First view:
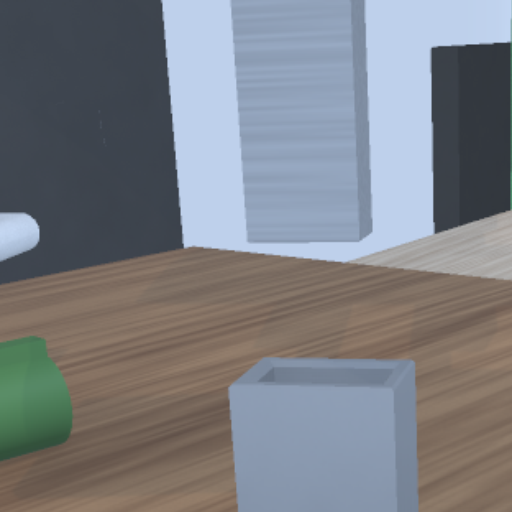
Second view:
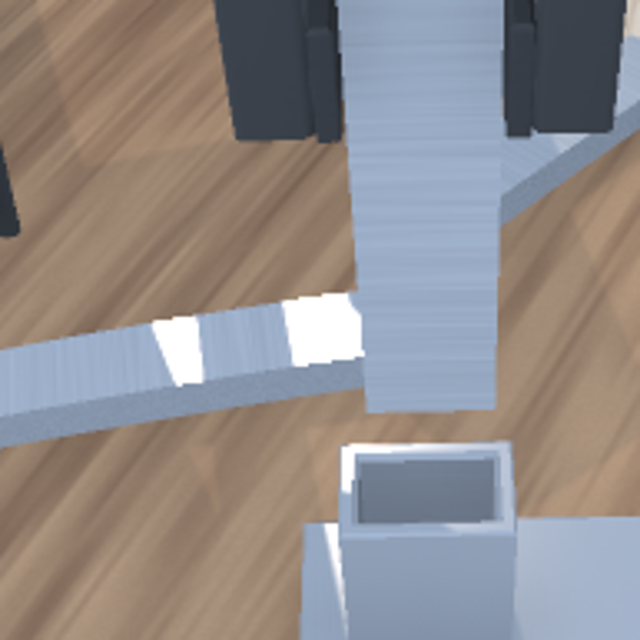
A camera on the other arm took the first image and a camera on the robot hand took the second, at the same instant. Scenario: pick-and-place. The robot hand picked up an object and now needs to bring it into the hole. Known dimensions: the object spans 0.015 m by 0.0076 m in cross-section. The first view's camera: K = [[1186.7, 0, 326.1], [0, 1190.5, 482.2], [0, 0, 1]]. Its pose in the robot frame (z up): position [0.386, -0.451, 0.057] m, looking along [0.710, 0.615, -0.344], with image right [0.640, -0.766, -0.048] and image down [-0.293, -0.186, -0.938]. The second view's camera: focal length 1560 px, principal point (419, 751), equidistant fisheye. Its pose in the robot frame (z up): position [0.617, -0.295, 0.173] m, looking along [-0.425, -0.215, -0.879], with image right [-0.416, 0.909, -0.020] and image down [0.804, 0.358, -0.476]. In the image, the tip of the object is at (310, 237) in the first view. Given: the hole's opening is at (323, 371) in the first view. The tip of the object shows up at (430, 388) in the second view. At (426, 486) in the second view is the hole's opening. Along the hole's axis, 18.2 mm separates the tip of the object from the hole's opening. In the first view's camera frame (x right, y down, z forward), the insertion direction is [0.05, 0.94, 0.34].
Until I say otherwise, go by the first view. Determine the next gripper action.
It's lined up and straight, so guide it straight in.
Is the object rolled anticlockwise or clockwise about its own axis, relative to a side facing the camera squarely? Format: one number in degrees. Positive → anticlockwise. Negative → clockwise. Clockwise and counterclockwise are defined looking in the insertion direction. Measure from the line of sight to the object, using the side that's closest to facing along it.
-16
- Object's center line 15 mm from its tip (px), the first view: (304, 118)
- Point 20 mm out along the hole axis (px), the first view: (316, 223)
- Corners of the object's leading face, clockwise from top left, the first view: (247, 243), (264, 233), (372, 232), (359, 242)
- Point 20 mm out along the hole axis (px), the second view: (423, 382)
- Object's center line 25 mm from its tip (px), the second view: (426, 233)
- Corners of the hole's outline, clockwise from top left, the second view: (358, 458), (493, 455), (496, 517), (358, 520)
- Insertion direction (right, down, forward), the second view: [0.02, 0.48, 0.88]
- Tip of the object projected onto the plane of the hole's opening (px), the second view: (432, 483)
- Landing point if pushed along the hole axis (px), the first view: (317, 372)
